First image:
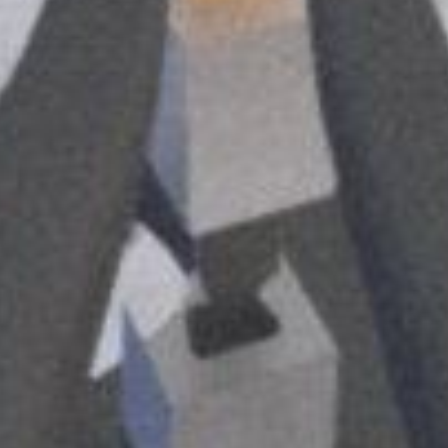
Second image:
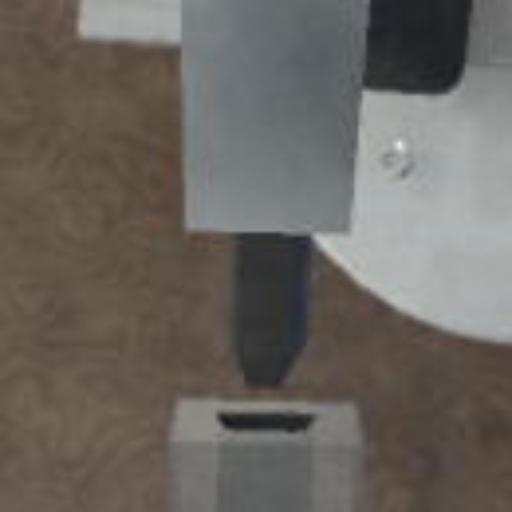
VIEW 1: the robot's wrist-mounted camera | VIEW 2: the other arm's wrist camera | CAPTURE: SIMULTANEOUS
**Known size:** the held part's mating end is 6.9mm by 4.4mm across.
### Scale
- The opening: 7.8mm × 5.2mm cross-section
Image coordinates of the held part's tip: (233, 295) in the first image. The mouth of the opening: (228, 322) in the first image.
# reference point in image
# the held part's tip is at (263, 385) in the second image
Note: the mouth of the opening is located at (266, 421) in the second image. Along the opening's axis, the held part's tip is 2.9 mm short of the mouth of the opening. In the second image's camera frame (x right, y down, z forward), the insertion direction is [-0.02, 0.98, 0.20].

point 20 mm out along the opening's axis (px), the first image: (232, 125)
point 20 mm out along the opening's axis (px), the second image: (272, 169)
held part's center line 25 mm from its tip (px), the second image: (273, 64)
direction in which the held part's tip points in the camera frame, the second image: [-0.03, 0.98, 0.20]
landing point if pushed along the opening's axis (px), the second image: (262, 420)
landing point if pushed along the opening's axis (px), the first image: (232, 322)
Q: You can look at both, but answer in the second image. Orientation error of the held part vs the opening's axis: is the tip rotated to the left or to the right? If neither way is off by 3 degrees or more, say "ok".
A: ok
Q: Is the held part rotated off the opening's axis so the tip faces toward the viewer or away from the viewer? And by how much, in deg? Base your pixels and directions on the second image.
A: 0 degrees
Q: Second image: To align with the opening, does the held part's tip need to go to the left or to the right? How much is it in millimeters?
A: right, 0.3 mm
